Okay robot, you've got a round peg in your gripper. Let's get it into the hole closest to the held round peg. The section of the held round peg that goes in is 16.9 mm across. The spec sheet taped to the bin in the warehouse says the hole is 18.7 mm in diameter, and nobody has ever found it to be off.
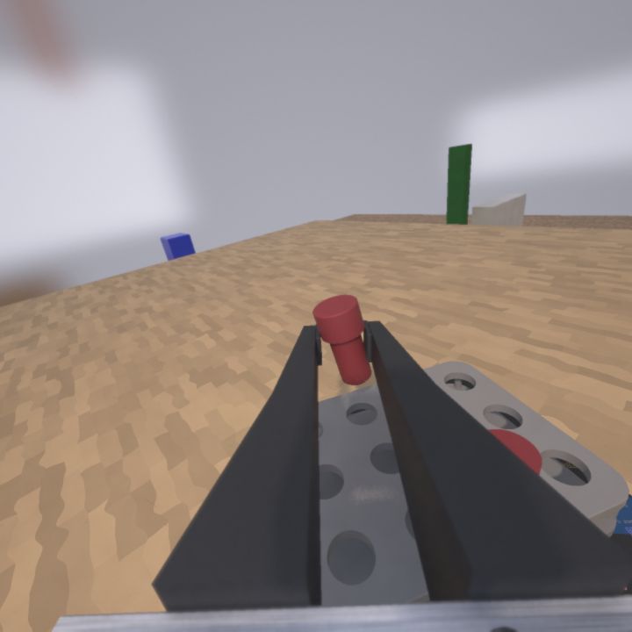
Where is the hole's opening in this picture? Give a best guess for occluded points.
[361, 413]
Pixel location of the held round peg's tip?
[357, 377]
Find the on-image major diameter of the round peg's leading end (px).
23
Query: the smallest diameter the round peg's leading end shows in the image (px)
15
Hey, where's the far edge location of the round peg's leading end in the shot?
[356, 370]
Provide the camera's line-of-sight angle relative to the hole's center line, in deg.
47
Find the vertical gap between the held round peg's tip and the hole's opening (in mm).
29.2
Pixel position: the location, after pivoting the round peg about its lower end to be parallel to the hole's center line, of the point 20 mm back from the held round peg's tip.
[354, 346]
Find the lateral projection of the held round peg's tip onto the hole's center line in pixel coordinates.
[357, 373]
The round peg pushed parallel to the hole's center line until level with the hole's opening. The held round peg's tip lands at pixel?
[361, 417]
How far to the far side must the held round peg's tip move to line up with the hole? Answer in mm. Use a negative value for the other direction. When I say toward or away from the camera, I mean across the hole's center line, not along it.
3.4
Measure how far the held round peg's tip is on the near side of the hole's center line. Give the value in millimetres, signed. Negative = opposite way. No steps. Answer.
3.4
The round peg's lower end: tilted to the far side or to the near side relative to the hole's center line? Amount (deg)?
1 deg to the far side
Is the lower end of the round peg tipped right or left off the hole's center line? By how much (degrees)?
9 deg right
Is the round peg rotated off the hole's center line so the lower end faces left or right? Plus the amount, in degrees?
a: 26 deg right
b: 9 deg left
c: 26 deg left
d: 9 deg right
d
